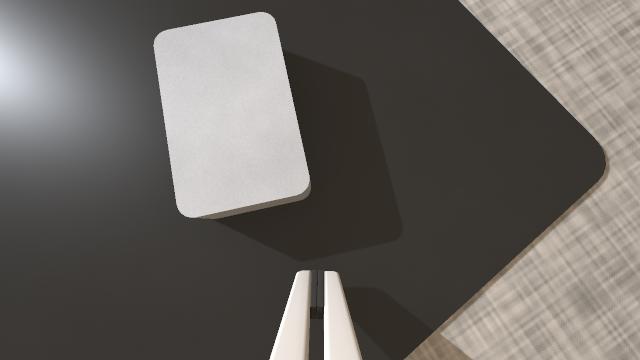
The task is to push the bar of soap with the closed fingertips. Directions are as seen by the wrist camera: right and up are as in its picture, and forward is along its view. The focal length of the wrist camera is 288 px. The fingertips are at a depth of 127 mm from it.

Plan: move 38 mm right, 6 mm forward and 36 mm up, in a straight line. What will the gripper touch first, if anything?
Nothing

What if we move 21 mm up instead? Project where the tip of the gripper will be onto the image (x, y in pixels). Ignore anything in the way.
[317, 228]

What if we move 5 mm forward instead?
[317, 272]
